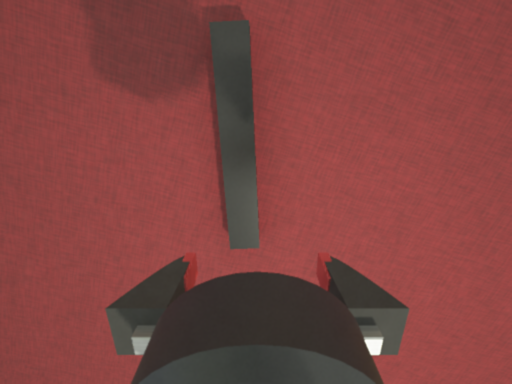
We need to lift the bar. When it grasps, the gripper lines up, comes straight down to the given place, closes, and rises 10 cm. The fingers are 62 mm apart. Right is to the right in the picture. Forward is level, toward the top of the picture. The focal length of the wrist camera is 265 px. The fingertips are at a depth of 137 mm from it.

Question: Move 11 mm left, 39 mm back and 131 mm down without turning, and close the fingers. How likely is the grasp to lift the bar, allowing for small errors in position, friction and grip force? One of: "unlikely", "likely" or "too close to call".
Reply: likely

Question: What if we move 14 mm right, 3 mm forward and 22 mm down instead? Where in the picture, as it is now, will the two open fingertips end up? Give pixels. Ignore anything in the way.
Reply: (228, 236) and (332, 236)

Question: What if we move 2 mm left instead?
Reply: (192, 263) and (312, 263)

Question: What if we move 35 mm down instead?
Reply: (208, 230) and (305, 230)

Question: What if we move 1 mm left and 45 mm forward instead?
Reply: (188, 181) and (323, 181)

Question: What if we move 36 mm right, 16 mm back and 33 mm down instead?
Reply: (263, 252) and (358, 252)

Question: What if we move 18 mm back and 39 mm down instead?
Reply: (211, 250) and (302, 250)
